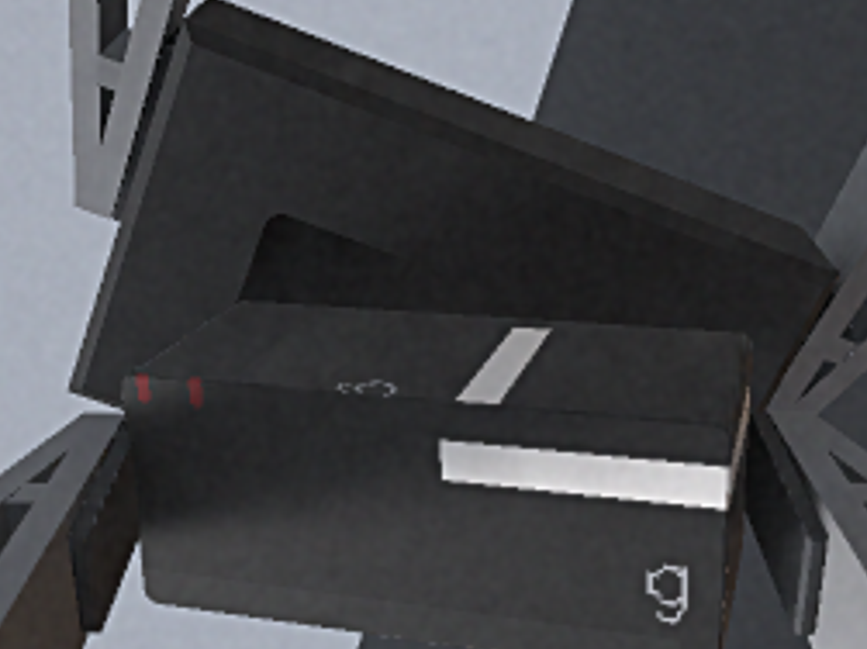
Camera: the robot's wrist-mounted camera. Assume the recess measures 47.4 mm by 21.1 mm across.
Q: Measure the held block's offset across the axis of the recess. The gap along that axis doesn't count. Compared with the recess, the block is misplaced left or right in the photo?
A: Right
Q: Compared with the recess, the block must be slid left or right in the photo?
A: Left
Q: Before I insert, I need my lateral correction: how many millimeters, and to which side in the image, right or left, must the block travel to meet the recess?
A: 1.1 mm, left
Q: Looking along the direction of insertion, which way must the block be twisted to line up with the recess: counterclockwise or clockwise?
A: clockwise
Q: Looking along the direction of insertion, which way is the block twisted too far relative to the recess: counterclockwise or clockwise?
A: counterclockwise
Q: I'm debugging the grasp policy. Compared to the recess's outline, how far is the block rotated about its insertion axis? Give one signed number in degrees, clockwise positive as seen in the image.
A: -24°
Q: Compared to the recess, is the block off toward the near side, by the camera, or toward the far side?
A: Toward the near side, 2.0 mm.
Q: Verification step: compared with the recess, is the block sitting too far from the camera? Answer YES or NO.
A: NO
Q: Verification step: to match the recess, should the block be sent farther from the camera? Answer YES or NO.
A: YES
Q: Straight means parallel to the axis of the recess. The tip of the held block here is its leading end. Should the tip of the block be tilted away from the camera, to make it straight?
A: No
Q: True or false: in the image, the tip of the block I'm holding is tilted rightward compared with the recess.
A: True
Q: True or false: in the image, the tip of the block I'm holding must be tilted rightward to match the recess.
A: False
